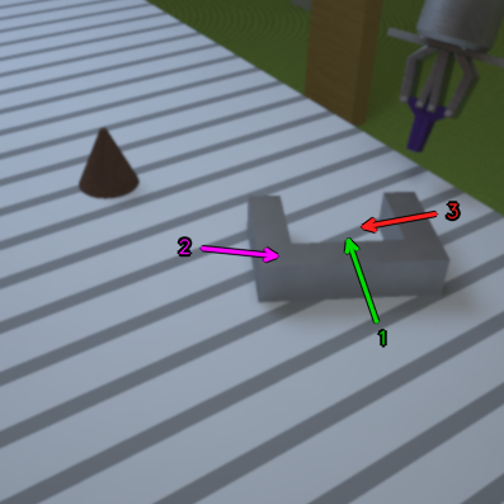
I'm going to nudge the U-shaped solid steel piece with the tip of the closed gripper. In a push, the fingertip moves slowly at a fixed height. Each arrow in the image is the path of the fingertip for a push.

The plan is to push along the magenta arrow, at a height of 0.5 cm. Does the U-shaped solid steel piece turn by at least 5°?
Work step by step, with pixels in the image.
The push goes from (202, 248) to (275, 255).
In the image, it goes mostly right.
The center of mass is at (343, 251). Projected to the push's height, it's at (342, 263).
The push's line passes through the center of mass.
Pushing right, through the center of mass, slides it with almost no turn.
Answer: No.
